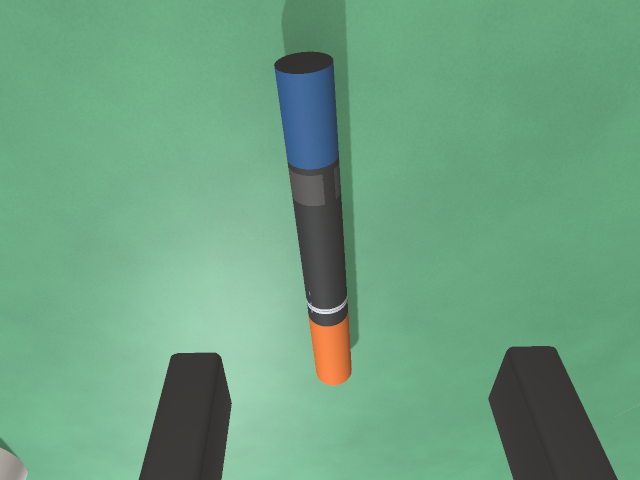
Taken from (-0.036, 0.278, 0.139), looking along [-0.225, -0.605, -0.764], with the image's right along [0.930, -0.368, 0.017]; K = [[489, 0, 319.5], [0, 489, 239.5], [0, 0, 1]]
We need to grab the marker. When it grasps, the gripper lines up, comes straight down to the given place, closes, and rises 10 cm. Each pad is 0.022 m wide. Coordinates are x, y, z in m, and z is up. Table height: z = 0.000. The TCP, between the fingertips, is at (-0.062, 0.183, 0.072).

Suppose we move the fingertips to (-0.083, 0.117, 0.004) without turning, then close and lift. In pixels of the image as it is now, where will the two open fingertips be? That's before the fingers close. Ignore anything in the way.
(276, 333) and (422, 331)

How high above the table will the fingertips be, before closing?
0.004 m

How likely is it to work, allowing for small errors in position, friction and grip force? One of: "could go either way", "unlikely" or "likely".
likely

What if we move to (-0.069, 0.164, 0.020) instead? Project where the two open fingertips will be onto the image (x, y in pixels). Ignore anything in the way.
(256, 280) and (440, 277)

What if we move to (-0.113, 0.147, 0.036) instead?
(161, 375) and (337, 372)

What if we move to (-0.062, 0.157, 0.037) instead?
(280, 328) and (476, 324)

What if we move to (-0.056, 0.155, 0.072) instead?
(298, 428) and (535, 423)

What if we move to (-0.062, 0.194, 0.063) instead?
(209, 317) and (476, 312)

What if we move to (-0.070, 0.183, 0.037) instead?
(220, 281) and (435, 277)

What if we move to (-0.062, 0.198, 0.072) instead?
(193, 340) and (485, 335)
